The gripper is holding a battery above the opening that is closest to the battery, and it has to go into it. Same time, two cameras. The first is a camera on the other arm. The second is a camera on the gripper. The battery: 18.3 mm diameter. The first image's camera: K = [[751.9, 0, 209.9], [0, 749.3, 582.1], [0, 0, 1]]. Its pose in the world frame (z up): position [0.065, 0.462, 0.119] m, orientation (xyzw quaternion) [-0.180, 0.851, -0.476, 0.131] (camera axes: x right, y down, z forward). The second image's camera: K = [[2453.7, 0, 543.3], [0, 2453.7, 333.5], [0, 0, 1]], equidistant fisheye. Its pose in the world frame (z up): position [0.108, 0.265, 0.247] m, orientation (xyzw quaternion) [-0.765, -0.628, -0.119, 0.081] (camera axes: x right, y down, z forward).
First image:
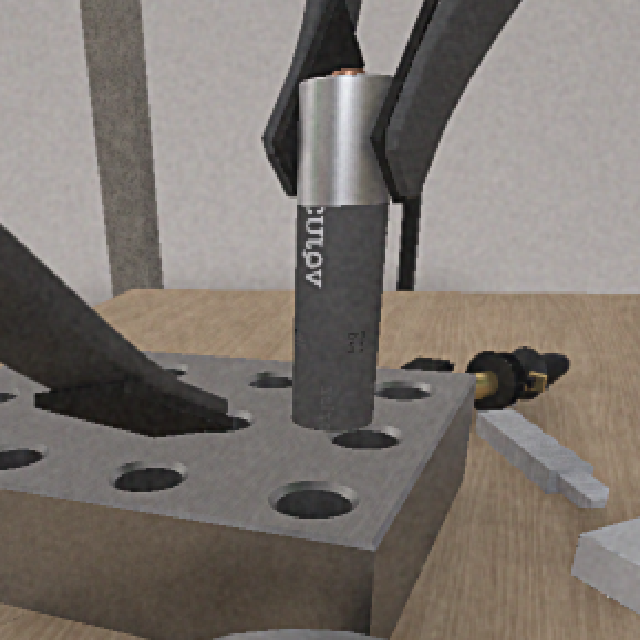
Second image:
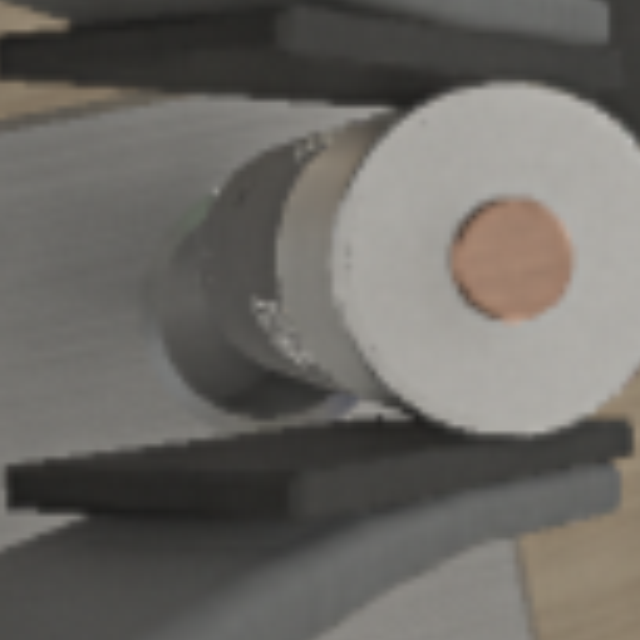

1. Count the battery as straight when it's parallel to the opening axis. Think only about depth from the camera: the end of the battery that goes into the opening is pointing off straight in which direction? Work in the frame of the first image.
Toward the camera
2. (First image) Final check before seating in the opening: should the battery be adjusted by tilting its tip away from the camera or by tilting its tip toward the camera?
It should be adjusted by tilting its tip 2° away from the camera.
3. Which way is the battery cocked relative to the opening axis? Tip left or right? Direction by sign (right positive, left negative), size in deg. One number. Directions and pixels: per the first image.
-1
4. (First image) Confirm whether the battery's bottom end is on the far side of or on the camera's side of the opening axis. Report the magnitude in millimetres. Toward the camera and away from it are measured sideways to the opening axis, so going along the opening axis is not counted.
2.0 mm to the camera's side
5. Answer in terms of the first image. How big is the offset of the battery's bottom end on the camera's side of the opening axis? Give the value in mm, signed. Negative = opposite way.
2.0
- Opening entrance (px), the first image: (313, 498)
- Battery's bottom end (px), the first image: (331, 420)
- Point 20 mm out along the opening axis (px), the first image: (315, 420)
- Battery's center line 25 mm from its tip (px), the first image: (337, 304)
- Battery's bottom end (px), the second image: (315, 258)
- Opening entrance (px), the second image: (269, 310)
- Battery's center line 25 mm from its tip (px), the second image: (372, 258)
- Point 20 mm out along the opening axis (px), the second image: (315, 314)
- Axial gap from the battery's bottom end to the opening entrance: 20.7 mm
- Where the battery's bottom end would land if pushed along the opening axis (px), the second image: (268, 259)
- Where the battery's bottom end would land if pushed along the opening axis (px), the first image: (329, 502)
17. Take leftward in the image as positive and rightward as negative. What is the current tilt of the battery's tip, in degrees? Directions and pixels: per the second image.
-2°
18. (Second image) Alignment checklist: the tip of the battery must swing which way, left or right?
left
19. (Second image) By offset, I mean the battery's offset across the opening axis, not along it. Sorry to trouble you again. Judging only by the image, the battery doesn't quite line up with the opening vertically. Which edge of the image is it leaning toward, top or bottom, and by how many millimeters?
Top, 4.3 mm
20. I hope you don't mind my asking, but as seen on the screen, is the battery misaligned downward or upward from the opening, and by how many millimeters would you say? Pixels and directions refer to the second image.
Upward, 4.3 mm
